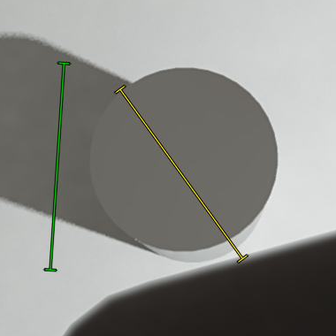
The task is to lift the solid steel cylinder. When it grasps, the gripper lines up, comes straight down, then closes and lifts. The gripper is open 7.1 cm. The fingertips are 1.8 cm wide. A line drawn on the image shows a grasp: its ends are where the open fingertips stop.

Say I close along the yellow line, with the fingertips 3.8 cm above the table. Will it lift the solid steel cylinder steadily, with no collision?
Yes
